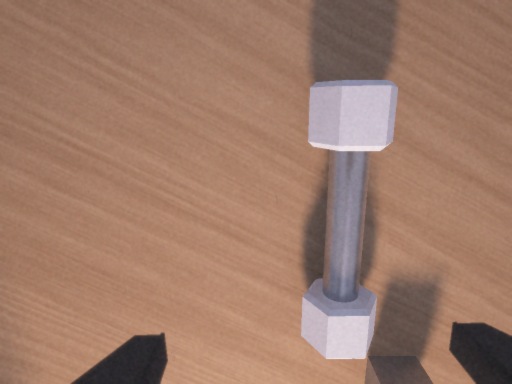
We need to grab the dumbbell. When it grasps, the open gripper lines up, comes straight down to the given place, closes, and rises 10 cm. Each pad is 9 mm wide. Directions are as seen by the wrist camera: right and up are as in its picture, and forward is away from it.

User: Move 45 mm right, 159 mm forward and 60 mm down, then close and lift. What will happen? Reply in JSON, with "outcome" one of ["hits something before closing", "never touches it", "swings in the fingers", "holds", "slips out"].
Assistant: {"outcome": "swings in the fingers"}

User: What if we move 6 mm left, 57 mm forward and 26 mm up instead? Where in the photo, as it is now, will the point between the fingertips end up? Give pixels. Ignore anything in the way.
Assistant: (273, 221)

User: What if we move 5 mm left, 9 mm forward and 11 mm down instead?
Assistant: (284, 365)
